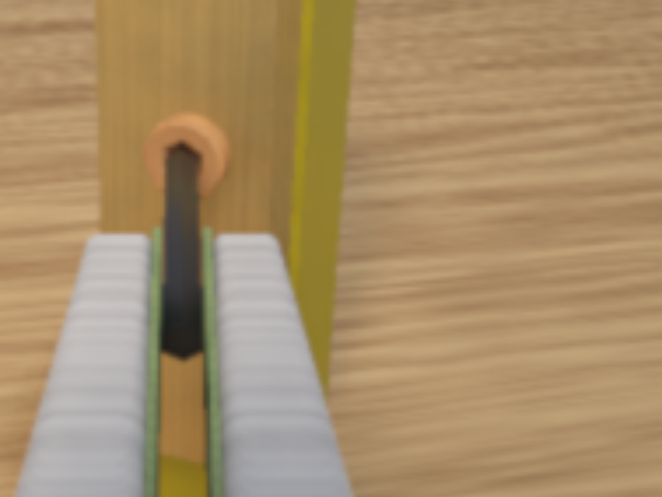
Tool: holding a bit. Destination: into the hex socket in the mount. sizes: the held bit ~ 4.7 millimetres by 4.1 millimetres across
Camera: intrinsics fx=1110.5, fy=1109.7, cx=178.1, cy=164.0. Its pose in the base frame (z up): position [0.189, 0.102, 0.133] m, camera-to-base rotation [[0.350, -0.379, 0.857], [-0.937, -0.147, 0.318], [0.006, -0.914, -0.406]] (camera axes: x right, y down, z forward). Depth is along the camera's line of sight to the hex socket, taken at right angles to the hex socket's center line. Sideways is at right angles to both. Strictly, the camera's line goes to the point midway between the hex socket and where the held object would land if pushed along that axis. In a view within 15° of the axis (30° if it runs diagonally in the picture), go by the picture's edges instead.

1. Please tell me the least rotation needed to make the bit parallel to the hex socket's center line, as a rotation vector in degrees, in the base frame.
[0, 0, -20]
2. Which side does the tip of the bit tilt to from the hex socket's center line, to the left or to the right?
Left
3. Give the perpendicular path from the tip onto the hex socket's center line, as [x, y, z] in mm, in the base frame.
[0.0, 0.5, -0.3]
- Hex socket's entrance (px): [182, 162]
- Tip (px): [181, 165]
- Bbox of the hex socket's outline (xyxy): [164, 143, 199, 180]
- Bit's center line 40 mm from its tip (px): [182, 339]
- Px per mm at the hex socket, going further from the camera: 6.6
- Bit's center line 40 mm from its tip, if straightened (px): [37, 322]
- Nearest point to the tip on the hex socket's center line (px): [177, 167]
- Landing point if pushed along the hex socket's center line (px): [185, 160]
